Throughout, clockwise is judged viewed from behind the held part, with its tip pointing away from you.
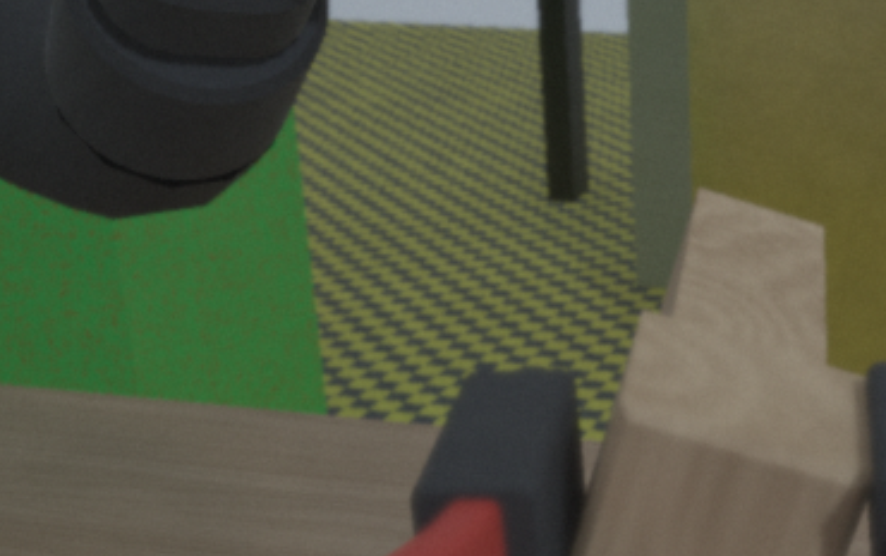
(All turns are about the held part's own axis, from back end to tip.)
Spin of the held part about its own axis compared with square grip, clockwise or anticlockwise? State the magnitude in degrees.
clockwise, 19.6°
